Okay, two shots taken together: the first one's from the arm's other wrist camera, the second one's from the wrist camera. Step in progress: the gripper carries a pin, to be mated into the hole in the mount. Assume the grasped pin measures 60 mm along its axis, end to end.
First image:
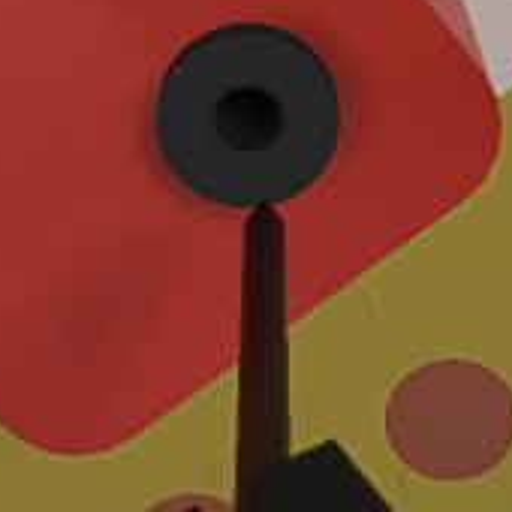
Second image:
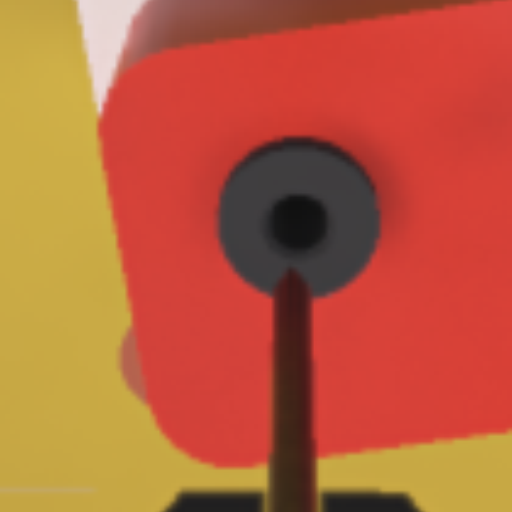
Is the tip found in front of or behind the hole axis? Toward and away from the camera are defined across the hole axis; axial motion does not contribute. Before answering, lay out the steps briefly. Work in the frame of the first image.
The first image: tip at [264, 202], hole at [248, 122]
The second image: tip at [292, 269], hole at [298, 225]
Let g be the gap along the axis, d the offset away from the first image's camera, and s the offset to the right in the first image
s ≈ 1.3 mm
In the first image it looks 5.5 mm out along the axis: 0.37 g + 0.93 d - 0.01 s = 5.5
In the second image it looks 3.3 mm out along the axis: 0.4 g - 0.78 d - 0.47 s = 3.3
Solving: g = 12.0 mm, d = 1.1 mm
Final answer: behind
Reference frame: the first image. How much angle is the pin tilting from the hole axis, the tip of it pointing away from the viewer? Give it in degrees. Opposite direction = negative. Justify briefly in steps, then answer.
If it were straight, the pin would be seen about 24° from end-on
It's seen about 24° from end-on
Its rear end leans 24 - 24 = 0°
Final answer: 0
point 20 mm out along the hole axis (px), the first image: [244, 238]
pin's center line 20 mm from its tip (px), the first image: [263, 346]
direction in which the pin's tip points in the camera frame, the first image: [0.02, -0.20, 0.98]
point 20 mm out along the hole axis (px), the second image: [300, 337]
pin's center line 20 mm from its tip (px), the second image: [292, 402]
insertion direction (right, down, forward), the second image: [0.02, -0.20, 0.98]
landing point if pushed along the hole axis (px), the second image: [291, 207]
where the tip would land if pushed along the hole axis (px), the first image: [265, 136]
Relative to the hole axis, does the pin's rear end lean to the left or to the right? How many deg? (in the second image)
0 deg
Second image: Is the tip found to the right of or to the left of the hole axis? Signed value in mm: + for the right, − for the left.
-0.6
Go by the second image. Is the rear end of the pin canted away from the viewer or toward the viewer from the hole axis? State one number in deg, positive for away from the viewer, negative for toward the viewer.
0
